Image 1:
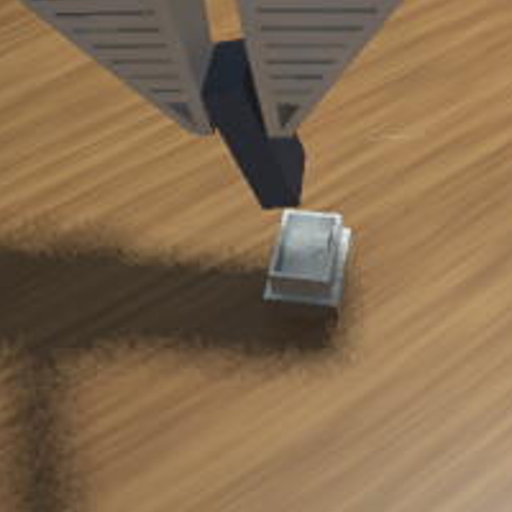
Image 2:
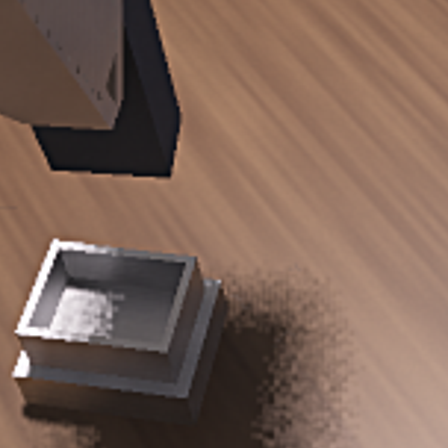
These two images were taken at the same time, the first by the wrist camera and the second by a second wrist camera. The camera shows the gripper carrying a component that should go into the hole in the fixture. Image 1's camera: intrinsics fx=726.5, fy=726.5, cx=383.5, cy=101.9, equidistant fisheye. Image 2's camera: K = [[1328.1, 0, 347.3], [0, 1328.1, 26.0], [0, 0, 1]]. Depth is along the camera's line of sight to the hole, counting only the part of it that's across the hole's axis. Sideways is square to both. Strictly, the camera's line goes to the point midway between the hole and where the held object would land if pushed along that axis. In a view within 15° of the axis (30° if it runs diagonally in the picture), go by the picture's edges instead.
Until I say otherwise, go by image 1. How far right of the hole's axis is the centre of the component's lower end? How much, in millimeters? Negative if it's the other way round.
-2.7
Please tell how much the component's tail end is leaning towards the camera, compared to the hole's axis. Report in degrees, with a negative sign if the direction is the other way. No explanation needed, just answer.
1
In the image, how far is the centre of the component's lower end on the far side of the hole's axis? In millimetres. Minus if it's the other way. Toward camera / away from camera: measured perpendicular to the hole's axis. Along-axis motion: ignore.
-8.4
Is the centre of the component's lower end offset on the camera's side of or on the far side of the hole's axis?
camera's side
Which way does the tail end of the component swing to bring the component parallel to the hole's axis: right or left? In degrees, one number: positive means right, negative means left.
12
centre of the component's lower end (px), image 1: (285, 181)
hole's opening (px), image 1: (305, 244)
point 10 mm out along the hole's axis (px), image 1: (302, 221)
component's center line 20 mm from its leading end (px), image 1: (256, 123)
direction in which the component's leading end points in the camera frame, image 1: [0.21, 0.68, 0.70]
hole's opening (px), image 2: (107, 294)
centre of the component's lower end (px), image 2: (117, 143)
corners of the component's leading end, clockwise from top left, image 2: (65, 109), (181, 117), (171, 178), (51, 170)
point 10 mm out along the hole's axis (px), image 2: (93, 254)
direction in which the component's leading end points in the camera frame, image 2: [0.02, 0.54, 0.84]
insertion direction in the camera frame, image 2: [0.07, 0.70, 0.71]
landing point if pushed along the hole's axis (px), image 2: (165, 301)
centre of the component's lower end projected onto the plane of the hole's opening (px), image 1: (299, 270)
